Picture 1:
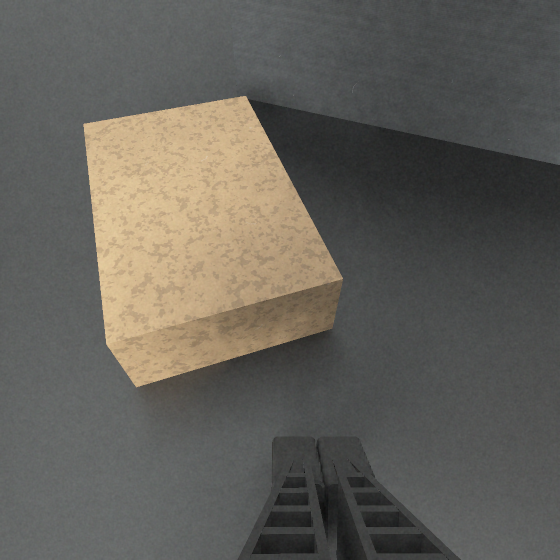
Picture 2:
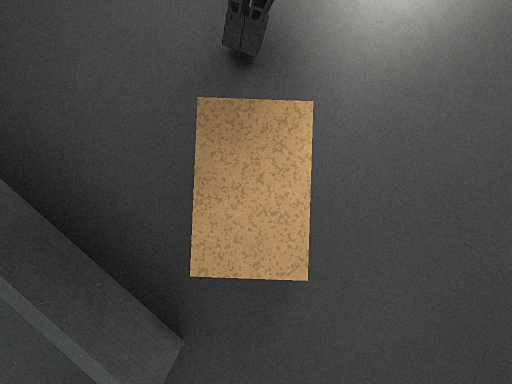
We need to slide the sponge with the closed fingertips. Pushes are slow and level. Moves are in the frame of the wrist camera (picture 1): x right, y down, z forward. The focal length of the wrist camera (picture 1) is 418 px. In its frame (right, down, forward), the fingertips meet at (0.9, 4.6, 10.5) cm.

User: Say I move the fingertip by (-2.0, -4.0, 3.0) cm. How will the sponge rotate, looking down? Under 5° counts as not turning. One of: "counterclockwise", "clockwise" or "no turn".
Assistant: no turn

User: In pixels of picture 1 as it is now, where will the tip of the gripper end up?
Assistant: (244, 297)
